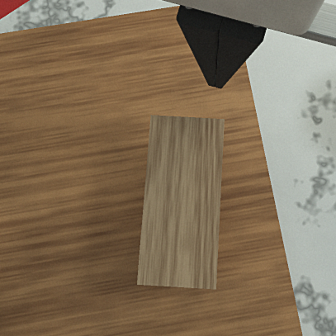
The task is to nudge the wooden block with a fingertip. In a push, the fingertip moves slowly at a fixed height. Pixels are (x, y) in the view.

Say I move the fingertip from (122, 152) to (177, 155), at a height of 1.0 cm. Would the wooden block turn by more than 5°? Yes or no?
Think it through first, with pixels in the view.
In the view, it goes mostly right.
The center of mass is at (183, 203).
The push's line passes above the center of mass.
Pushing right, above the center of mass, turns it clockwise.
Answer: Yes
